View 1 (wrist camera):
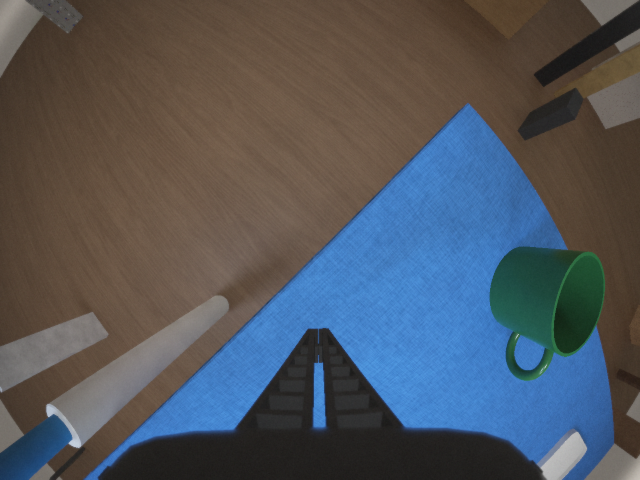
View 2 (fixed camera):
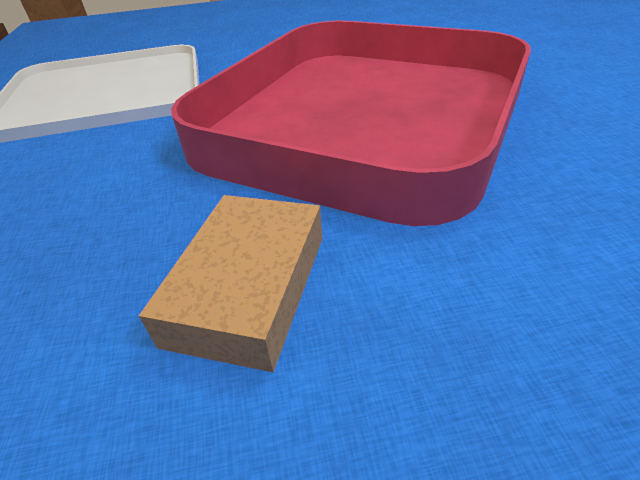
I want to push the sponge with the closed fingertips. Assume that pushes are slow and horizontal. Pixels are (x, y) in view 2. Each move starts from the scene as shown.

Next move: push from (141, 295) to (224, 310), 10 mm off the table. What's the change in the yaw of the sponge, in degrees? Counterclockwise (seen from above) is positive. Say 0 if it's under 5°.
29

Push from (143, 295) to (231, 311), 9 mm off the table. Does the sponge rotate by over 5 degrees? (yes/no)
yes

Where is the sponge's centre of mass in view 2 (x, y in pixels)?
(245, 271)

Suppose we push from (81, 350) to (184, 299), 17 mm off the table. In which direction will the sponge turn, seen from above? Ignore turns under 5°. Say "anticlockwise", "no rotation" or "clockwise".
anticlockwise

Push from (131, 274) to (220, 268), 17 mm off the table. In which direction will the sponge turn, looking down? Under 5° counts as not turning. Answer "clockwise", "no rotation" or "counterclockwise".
no rotation

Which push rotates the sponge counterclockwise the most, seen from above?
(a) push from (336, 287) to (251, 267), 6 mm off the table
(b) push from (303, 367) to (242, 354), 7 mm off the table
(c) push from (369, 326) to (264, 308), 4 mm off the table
(a)
